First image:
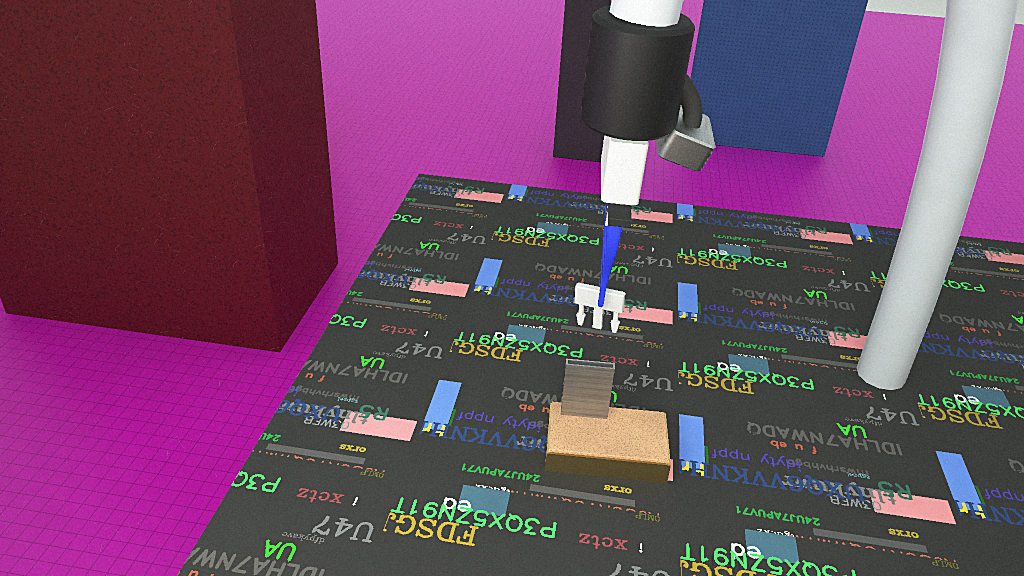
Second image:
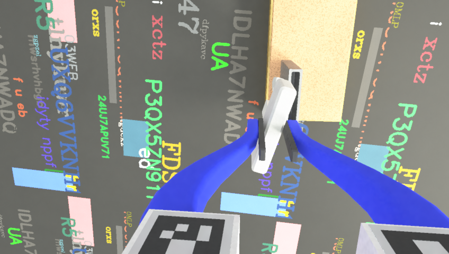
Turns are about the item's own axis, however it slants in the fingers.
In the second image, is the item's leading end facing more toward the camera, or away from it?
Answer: away
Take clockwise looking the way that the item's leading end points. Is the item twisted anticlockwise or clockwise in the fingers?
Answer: clockwise
